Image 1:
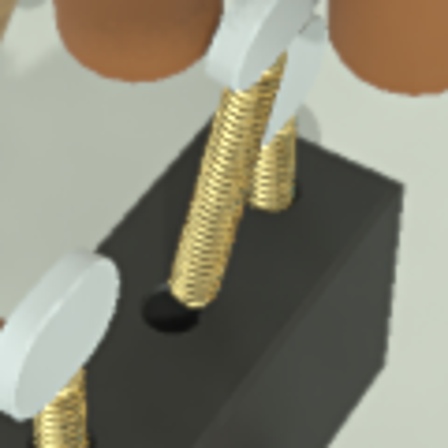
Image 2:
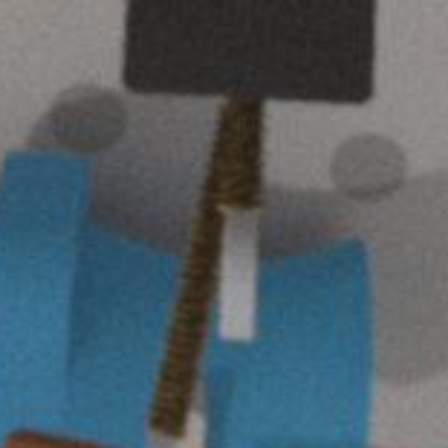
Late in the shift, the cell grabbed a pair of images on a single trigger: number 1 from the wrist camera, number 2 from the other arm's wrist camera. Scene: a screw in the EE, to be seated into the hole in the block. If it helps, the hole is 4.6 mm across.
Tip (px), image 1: x=193, y=286
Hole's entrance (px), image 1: x=172, y=308
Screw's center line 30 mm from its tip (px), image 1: x=264, y=41
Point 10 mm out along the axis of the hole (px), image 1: x=172, y=225
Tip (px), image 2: x=237, y=106
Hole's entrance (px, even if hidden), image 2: x=246, y=94
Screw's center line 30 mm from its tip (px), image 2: x=160, y=446
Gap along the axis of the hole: 1.1 mm
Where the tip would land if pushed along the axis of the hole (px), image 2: x=238, y=93
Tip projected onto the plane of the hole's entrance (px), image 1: x=193, y=295
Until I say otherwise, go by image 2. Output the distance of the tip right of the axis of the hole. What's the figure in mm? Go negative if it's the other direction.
-0.7
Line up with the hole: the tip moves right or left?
Right
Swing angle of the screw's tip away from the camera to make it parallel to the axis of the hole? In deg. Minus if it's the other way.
1
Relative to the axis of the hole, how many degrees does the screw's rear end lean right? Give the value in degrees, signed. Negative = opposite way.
-10
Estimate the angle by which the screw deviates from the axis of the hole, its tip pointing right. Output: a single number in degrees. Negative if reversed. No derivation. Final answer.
10
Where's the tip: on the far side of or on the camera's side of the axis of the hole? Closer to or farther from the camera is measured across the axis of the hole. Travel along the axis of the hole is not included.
Far side
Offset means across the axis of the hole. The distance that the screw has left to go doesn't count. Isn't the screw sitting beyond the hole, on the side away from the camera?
Yes
